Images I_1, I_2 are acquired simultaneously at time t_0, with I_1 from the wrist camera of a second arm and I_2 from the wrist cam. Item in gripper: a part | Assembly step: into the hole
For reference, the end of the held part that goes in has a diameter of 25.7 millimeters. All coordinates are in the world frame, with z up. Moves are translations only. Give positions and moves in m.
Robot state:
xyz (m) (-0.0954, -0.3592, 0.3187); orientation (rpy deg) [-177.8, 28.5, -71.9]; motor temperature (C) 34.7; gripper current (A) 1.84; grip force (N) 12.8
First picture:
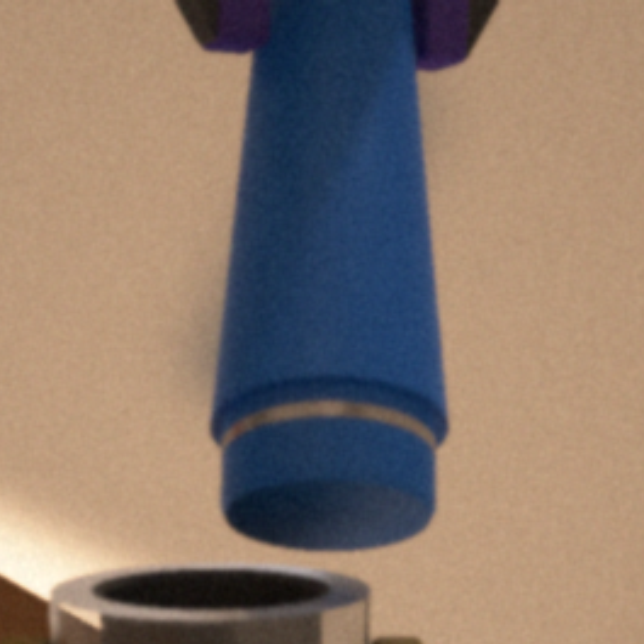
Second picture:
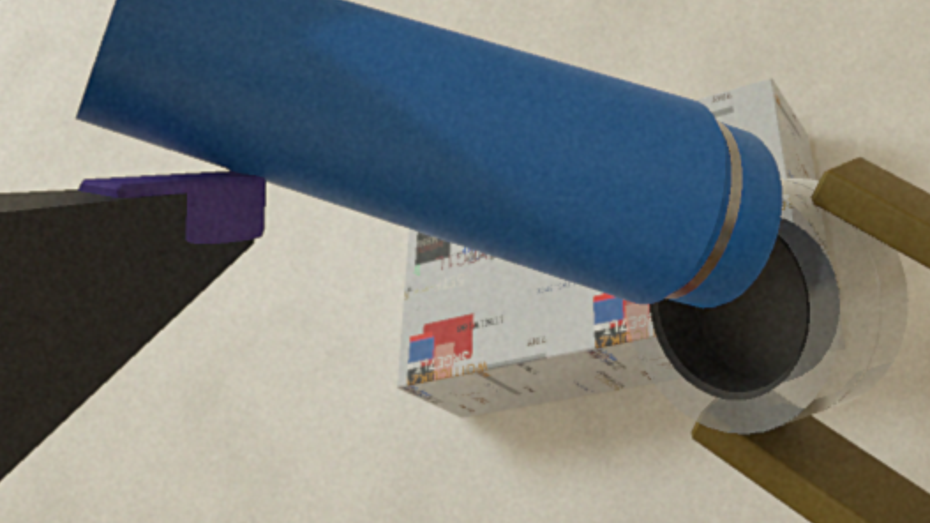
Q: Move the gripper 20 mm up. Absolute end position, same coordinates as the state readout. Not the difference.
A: (-0.0954, -0.3592, 0.3387)
